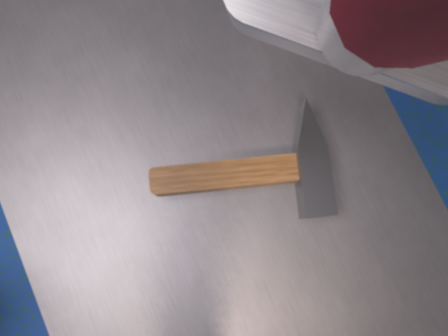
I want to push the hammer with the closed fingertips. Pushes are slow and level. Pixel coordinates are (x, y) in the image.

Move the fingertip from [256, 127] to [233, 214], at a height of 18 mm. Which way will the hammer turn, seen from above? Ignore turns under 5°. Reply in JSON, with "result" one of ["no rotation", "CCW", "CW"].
{"result": "CCW"}
